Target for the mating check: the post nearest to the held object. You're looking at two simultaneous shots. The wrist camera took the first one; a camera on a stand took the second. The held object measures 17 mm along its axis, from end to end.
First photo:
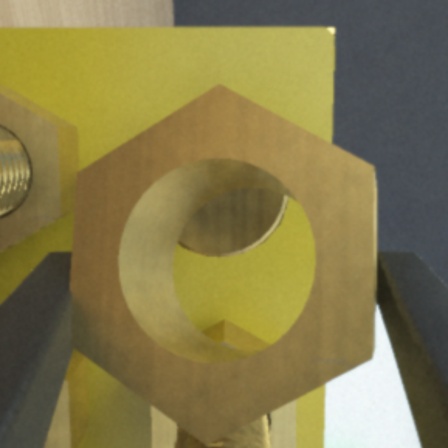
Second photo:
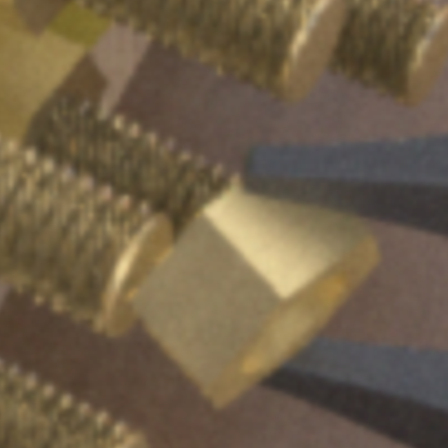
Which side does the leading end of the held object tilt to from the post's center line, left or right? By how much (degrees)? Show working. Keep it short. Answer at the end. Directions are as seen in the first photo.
Leading end at (249, 267)
10 mm back along its center line: (230, 263)
If it were straight, that would be at (251, 286)
The difference has a component of 21.5 px left
At about 8.83 px/mm, that's 21.5 / 8.83 = 2.4 mm
Its rear end leans asin(2.4 / 10) = 14° that way, so its leading end points right
So: Right, 14 deg
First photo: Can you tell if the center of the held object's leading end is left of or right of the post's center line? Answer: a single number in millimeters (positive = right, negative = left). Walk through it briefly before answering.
Leading end at (249, 267), post at (218, 188)
Gap along the axis ≈ 6.3 mm
Pushed straight on, it lands at (248, 258)
Its miss has a component of 29.4 px right
Scale that way ≈ 7.24 px/mm
Offset = 29.4 / 7.24 = 4.1 mm
So: +4.1
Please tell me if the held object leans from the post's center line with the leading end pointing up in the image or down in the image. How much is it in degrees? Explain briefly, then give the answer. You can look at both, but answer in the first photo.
Leading end at (249, 267)
10 mm back along its center line: (230, 263)
If it were straight, that would be at (251, 286)
The difference has a component of 22.2 px up in the image
At about 8.67 px/mm, that's 22.2 / 8.67 = 2.6 mm
Its rear end leans asin(2.6 / 10) = 15° that way, so its leading end points down in the image
So: Down, 15 deg
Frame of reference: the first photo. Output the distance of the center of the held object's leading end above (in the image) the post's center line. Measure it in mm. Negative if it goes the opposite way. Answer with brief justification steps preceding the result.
Leading end at (249, 267), post at (218, 188)
Gap along the axis ≈ 6.3 mm
Pushed straight on, it lands at (248, 258)
Its miss has a component of 69.7 px down in the image
Scale that way ≈ 7.19 px/mm
Offset = 69.7 / 7.19 = 9.7 mm
So: -9.7
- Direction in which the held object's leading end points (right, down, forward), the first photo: [0.24, 0.11, 0.96]
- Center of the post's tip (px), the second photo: (141, 278)
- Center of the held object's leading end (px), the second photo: (214, 236)
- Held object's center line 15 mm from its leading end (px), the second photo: (285, 312)
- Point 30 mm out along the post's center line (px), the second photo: (326, 371)
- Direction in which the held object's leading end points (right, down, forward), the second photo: [-0.64, -0.66, 0.40]
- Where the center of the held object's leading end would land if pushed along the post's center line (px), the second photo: (176, 217)
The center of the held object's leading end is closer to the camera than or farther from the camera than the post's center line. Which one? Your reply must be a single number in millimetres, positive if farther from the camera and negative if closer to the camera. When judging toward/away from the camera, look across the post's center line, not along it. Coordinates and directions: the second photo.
+2.8
